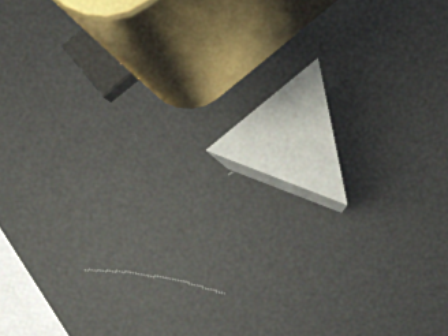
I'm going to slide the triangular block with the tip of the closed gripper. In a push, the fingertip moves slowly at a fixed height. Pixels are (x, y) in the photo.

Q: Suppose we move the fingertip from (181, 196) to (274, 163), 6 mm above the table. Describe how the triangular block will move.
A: It slides, and turns clockwise by about 30° (seen from above).
